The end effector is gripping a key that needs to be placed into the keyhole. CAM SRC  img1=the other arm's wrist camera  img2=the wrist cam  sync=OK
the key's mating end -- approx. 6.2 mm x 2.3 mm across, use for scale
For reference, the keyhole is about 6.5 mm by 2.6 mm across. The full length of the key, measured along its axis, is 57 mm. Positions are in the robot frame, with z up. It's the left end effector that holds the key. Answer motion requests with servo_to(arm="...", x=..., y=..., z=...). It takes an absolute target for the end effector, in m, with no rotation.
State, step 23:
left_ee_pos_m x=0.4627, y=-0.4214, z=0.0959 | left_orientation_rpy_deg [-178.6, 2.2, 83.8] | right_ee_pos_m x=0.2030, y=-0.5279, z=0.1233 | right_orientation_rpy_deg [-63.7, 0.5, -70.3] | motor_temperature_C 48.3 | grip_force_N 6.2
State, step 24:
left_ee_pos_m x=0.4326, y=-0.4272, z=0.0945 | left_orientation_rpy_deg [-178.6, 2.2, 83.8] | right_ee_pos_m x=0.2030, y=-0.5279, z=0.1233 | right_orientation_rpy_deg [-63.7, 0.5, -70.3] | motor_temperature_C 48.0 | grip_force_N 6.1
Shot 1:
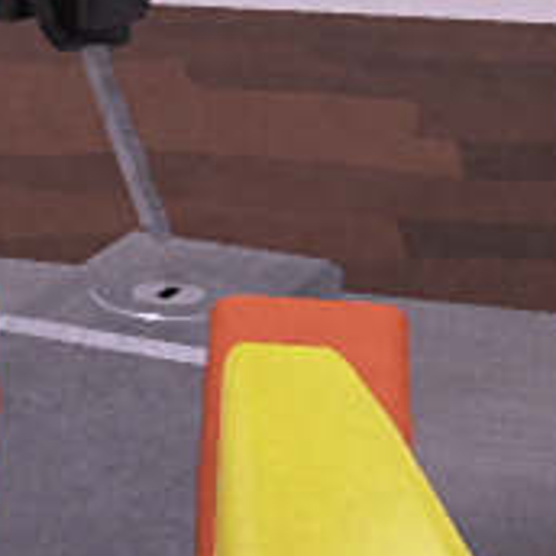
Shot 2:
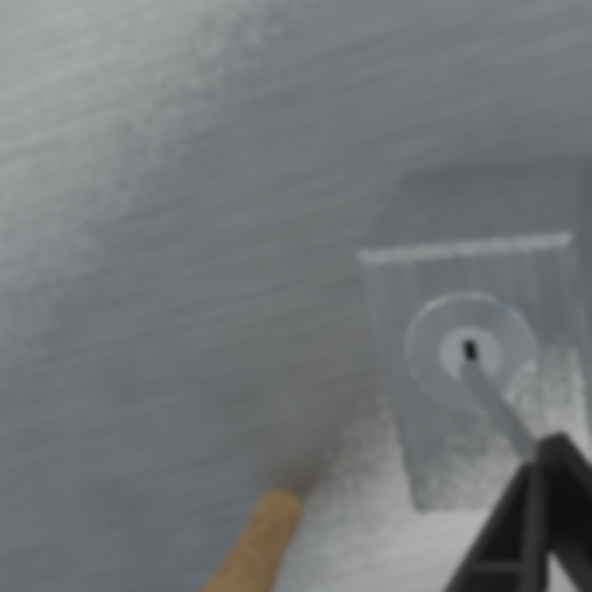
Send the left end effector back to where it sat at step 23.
servo_to(arm="left", x=0.4627, y=-0.4214, z=0.0959)
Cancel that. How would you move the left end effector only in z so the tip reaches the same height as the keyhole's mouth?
servo_to(arm="left", x=0.4326, y=-0.4272, z=0.0847)
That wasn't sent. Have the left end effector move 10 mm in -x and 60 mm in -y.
servo_to(arm="left", x=0.4226, y=-0.4872, z=0.0945)
